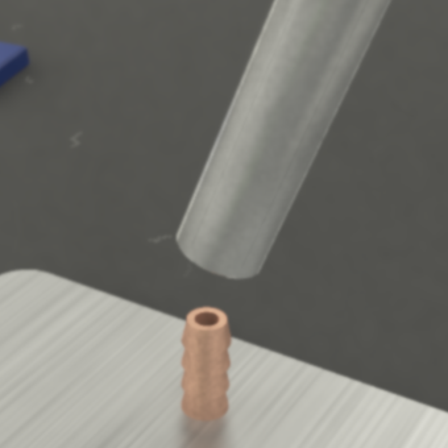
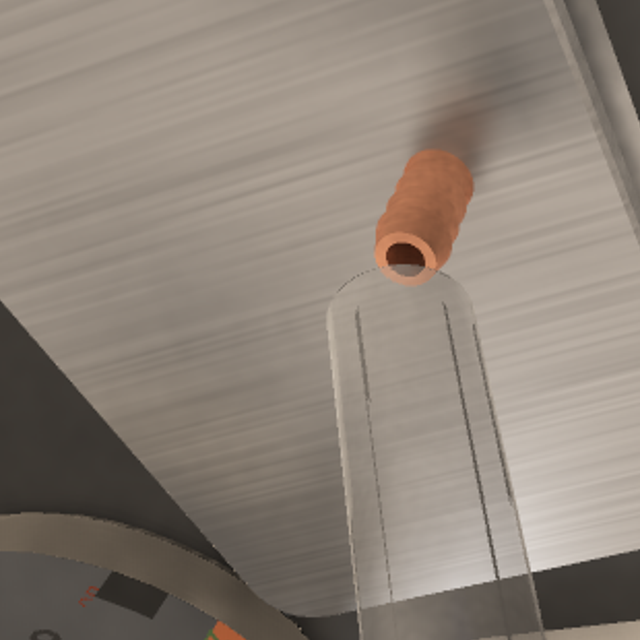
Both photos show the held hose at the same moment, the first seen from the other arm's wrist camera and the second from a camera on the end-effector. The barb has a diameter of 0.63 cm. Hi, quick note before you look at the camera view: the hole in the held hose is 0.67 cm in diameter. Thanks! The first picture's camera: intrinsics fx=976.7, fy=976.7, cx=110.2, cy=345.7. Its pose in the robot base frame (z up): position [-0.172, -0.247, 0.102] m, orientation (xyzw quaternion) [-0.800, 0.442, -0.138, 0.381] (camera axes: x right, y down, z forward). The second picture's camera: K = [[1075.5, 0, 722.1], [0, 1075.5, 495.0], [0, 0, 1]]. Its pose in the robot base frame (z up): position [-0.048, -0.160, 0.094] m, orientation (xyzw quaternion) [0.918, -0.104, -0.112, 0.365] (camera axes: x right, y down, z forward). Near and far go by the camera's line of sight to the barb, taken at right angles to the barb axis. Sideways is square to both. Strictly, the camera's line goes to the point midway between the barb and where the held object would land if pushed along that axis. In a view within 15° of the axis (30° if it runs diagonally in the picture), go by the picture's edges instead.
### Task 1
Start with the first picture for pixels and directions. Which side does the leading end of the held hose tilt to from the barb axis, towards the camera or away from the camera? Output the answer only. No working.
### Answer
Towards
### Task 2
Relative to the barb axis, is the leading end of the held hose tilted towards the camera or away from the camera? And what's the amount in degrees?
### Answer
Towards, 3 deg
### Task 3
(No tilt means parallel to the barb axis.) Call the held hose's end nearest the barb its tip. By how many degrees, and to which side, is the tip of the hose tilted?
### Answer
20° to the left
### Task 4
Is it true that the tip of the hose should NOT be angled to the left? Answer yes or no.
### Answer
yes
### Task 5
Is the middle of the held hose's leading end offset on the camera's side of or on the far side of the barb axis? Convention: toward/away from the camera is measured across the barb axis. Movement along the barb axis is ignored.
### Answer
Far side
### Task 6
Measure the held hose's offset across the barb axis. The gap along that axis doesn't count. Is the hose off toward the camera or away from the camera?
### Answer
away from the camera
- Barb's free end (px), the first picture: [206, 318]
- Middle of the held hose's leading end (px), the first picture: [217, 253]
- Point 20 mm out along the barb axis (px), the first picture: [210, 172]
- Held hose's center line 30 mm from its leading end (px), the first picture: [325, 13]
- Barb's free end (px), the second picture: [405, 259]
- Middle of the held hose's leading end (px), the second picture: [401, 316]
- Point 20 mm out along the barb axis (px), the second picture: [341, 408]
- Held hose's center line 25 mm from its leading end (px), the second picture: [446, 591]
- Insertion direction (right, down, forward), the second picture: [0.00, -0.67, 0.74]
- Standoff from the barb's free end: 9 mm
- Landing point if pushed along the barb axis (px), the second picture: [425, 258]
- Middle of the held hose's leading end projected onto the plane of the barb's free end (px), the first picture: [215, 313]
